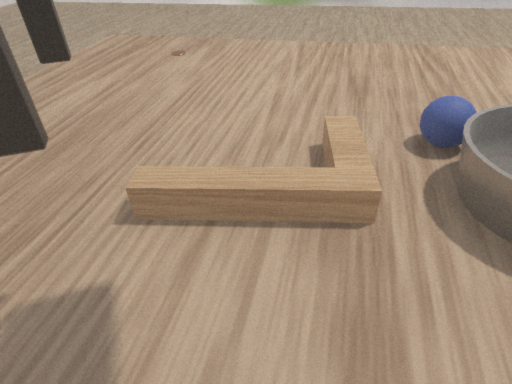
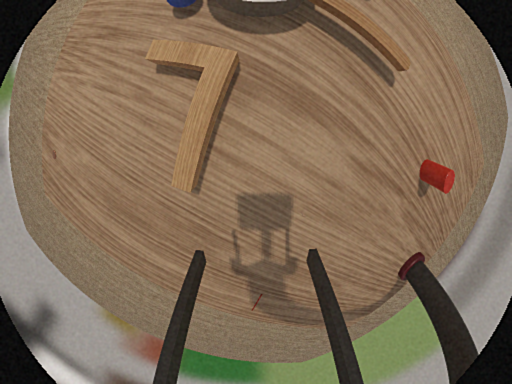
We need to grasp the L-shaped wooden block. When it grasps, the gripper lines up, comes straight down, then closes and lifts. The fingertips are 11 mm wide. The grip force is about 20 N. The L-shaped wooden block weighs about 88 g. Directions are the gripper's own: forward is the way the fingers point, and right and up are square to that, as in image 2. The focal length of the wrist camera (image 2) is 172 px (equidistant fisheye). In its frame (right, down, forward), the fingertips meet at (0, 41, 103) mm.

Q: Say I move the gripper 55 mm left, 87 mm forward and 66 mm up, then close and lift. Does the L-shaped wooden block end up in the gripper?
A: No
